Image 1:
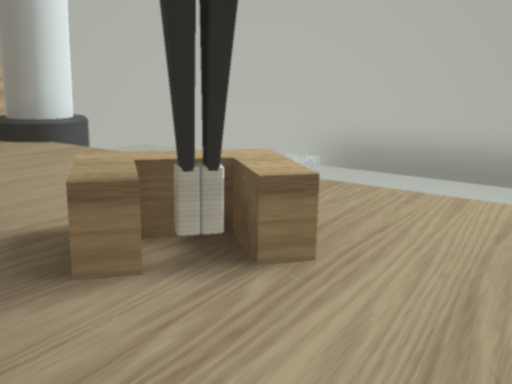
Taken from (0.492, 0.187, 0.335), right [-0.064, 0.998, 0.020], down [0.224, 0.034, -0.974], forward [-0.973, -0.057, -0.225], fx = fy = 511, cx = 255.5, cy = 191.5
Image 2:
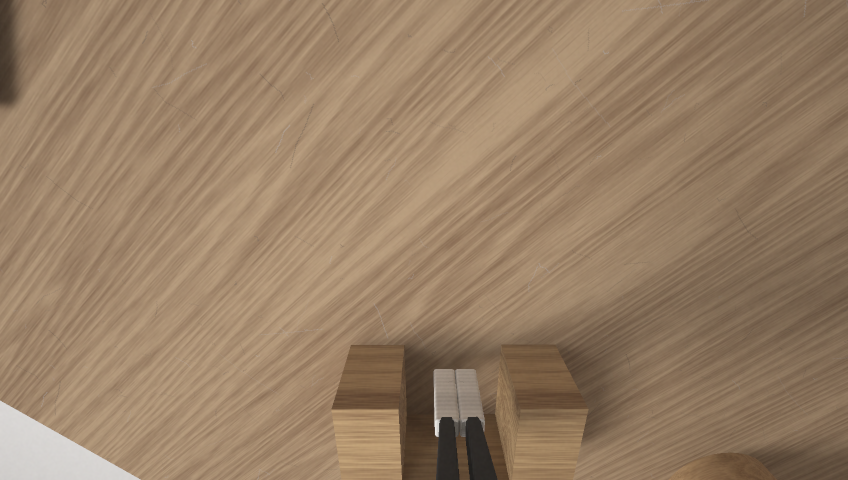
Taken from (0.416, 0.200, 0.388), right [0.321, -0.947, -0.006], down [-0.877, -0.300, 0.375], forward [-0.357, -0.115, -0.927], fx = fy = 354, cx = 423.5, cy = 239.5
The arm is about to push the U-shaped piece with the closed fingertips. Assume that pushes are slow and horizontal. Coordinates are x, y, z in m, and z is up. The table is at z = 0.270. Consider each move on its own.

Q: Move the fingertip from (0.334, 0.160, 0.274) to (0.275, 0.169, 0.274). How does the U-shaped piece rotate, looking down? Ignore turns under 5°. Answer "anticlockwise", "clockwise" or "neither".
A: anticlockwise

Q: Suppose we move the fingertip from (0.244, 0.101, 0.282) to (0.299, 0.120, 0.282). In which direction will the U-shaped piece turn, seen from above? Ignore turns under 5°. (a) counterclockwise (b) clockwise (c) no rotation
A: a
